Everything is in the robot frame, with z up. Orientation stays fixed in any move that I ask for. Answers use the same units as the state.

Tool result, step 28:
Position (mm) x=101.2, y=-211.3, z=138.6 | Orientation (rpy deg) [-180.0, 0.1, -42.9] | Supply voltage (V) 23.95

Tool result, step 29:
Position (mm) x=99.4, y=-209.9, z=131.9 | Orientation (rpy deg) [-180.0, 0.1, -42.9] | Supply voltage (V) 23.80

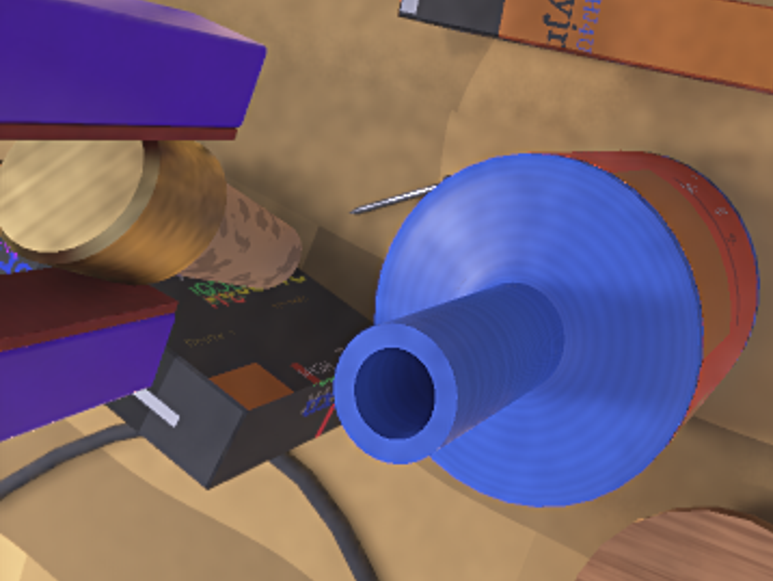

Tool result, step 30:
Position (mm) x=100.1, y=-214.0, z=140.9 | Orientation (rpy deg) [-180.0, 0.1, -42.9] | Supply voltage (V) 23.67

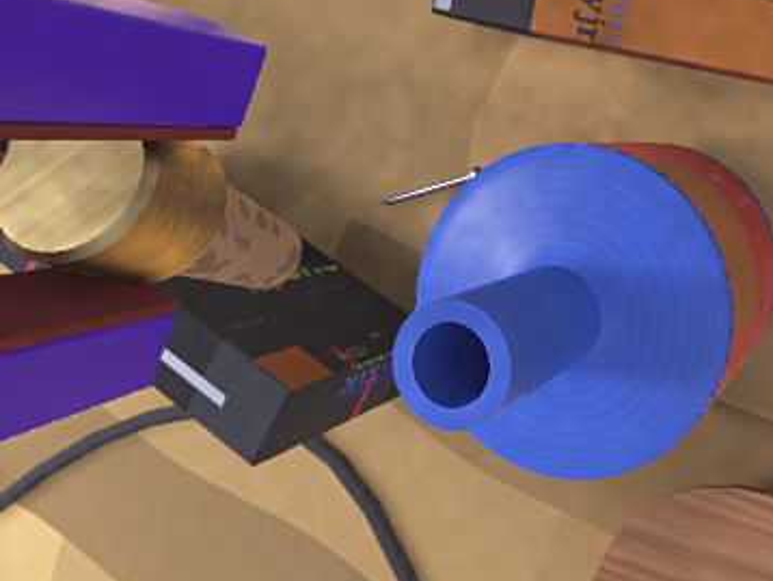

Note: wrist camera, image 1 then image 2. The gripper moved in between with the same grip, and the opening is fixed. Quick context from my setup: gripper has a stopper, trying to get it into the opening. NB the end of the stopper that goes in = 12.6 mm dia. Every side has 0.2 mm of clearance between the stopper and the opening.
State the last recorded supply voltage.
23.67 V
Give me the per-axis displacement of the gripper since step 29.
x=0.7, y=-4.1, z=9.0
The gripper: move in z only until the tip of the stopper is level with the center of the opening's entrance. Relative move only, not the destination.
x=0.0, y=0.0, z=-13.1
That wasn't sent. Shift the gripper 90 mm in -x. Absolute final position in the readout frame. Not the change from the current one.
x=10.1, y=-214.0, z=140.9
